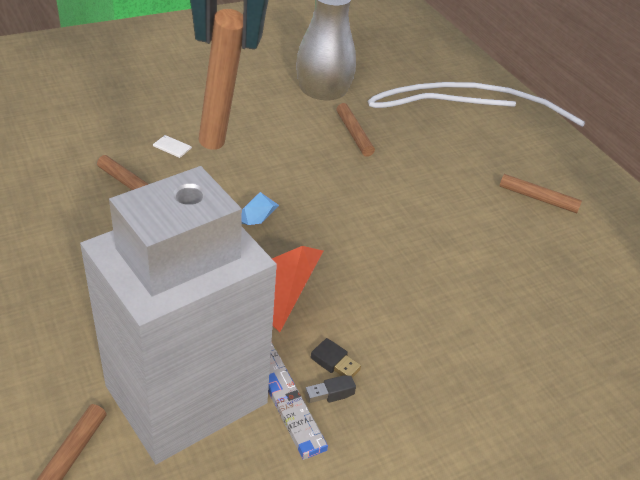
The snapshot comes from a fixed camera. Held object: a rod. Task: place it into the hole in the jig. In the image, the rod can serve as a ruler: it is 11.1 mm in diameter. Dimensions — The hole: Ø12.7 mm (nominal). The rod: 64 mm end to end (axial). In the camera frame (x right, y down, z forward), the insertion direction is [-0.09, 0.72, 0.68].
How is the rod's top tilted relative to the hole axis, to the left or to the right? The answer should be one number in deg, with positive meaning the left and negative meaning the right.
-6
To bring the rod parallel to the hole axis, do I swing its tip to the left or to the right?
Right
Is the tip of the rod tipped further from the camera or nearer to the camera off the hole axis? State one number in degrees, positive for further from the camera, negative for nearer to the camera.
12
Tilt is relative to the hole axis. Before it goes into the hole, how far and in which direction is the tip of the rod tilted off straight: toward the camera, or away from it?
12° away from the camera
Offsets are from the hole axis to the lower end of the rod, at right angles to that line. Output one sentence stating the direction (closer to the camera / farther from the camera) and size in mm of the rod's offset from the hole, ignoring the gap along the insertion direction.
The rod is 12.7 mm closer to the camera.
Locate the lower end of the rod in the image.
(211, 139)
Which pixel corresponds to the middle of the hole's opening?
(189, 194)
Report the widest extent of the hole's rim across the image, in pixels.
27 px
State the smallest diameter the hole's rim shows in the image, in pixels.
17 px
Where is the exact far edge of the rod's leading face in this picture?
(211, 129)
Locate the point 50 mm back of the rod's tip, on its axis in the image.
(225, 49)
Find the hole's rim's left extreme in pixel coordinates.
(175, 194)
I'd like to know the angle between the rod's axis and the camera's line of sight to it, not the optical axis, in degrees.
42°
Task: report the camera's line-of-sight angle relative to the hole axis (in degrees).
50°
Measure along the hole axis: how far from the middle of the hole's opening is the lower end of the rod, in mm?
40.7 mm
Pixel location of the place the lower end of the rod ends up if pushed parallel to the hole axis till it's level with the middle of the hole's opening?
(212, 211)
